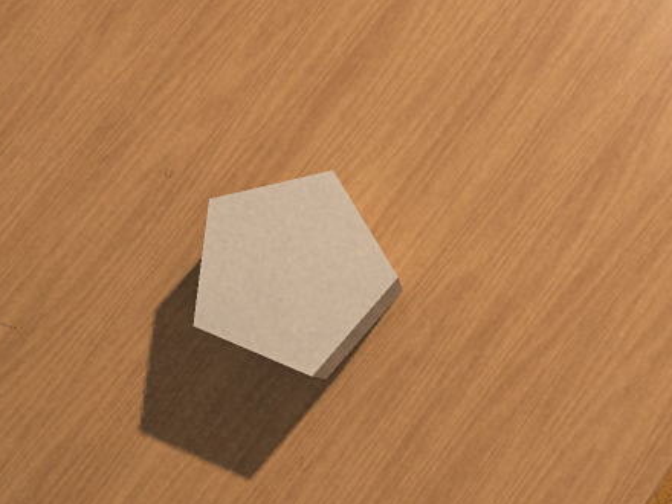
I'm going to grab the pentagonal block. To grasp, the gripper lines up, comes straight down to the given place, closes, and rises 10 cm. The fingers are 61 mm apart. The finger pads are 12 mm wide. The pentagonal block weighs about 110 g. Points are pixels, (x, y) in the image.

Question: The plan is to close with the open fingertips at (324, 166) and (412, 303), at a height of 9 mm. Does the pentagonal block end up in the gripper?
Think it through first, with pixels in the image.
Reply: Way in: clear.
The fingers overlap it by 29 mm from their tips.
Width at the pads: 45 mm
Once gripped, the pads press on it about 20° from head-on.
Weight: about 110 g
Center of mass: (297, 276), 28 mm horizontally from the middle of where it's gripped
The pads can hold that.
Answer: Yes
